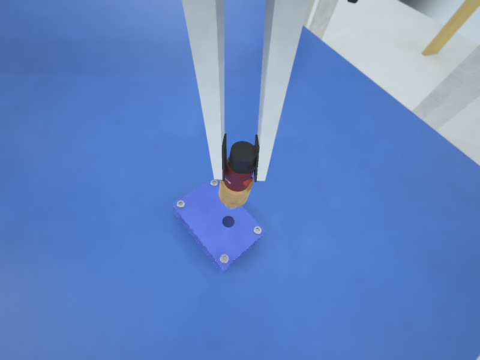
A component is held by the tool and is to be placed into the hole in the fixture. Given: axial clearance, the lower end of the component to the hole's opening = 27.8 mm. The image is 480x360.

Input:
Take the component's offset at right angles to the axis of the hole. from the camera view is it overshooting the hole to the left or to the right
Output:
to the left
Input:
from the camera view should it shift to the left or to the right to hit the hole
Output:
to the right
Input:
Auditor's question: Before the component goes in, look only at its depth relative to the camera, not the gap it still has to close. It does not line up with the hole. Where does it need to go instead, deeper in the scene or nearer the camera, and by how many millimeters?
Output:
Nearer the camera, 2.2 mm
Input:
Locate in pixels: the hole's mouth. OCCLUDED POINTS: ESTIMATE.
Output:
(228, 221)
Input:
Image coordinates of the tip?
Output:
(231, 203)
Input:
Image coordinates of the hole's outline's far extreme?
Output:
(229, 216)
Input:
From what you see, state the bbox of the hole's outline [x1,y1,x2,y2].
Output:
[222, 215, 234, 227]
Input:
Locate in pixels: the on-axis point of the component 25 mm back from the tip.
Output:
(235, 186)
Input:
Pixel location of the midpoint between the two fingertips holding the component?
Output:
(239, 173)
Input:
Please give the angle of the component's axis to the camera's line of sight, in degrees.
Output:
27.0
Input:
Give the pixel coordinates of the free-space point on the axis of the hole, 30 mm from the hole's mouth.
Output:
(232, 205)
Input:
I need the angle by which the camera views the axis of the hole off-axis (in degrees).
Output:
22.7
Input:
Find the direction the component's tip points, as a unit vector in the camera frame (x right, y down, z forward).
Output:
[-0.14, 0.52, 0.84]
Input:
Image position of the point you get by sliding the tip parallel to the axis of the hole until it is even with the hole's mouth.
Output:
(227, 218)
